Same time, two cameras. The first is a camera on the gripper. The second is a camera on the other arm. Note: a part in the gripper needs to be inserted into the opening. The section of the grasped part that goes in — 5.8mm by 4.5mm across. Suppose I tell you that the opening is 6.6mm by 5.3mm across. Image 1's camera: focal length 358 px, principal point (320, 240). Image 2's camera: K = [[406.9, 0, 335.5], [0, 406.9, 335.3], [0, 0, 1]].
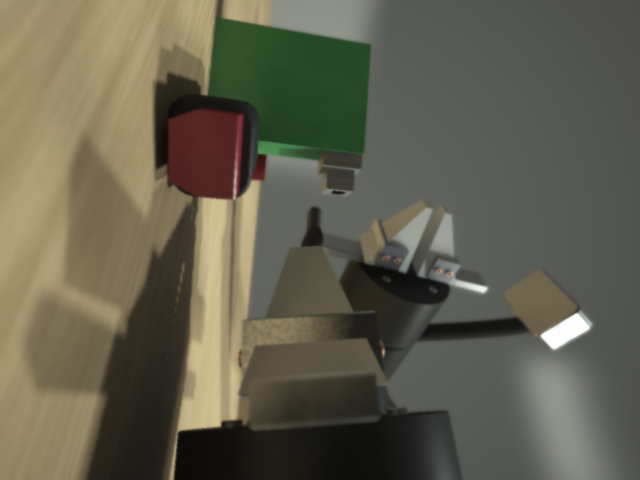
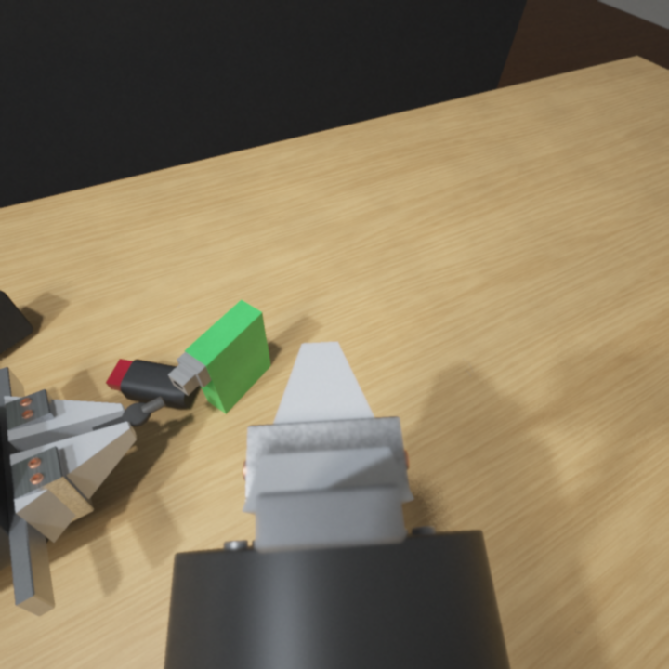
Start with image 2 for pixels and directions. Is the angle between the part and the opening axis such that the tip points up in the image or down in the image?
down

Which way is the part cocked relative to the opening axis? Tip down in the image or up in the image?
down

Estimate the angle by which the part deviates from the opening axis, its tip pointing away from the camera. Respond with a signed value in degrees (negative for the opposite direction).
-13.6

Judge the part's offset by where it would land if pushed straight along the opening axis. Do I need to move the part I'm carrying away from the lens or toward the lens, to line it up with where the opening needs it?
I need to move it toward the lens.

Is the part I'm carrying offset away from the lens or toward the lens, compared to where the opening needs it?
It's offset away from the lens.
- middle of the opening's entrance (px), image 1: (336, 192)
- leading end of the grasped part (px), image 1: (313, 210)
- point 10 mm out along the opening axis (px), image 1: (335, 218)
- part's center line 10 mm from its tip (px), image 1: (312, 235)
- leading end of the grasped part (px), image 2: (163, 401)
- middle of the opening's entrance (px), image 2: (178, 385)
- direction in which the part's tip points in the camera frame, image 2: [0.83, -0.45, 0.33]
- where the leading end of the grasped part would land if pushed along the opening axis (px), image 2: (176, 388)
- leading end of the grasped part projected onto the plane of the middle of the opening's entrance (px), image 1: (315, 187)

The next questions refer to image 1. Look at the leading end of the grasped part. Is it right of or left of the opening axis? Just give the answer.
left

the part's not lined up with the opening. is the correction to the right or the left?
to the right
